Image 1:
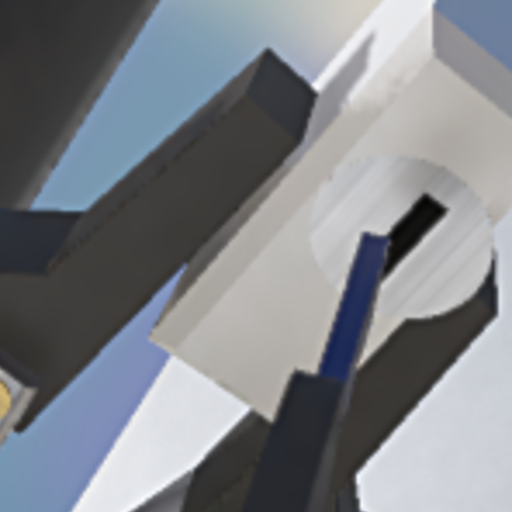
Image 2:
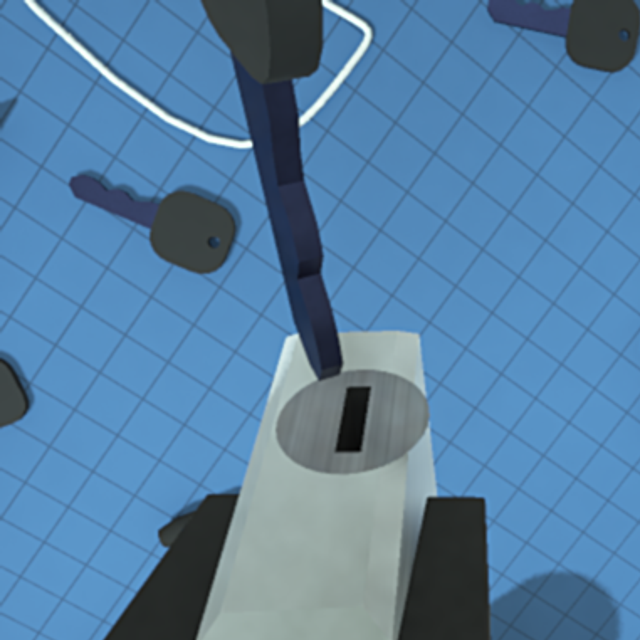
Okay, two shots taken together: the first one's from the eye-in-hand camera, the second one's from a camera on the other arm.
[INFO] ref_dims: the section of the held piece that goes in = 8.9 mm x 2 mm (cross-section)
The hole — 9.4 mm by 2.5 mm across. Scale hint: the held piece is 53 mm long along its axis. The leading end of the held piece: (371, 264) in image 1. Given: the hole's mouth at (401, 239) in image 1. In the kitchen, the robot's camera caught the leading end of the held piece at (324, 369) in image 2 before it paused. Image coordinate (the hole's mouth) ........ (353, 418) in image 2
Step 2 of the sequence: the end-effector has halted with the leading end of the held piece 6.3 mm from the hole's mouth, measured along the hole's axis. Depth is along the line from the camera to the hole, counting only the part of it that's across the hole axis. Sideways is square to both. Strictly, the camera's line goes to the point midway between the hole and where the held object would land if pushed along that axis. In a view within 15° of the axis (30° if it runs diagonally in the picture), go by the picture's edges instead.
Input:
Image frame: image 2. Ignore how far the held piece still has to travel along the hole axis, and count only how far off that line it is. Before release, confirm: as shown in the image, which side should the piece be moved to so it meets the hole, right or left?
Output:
Right

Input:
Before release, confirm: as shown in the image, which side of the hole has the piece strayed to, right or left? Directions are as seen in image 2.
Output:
Left

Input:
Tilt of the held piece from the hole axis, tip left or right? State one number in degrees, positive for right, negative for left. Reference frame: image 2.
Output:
-0.6

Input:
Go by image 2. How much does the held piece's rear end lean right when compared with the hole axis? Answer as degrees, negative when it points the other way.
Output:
0.6

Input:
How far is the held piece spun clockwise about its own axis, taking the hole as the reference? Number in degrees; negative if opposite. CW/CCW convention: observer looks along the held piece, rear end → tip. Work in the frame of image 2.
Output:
-26.7

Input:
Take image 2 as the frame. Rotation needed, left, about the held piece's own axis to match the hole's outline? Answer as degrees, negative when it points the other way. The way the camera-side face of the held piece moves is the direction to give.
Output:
26.7
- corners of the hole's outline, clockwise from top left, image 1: (425, 190), (450, 210), (379, 285), (354, 267)
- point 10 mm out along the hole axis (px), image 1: (382, 301)
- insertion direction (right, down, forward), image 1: [0.01, -0.54, 0.84]
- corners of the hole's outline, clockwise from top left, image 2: (346, 387), (371, 386), (361, 452), (334, 453)
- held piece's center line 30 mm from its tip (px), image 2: (250, 22)
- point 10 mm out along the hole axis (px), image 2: (337, 337)
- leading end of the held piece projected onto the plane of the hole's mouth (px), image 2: (335, 419)
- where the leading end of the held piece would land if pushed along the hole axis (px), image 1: (384, 226)
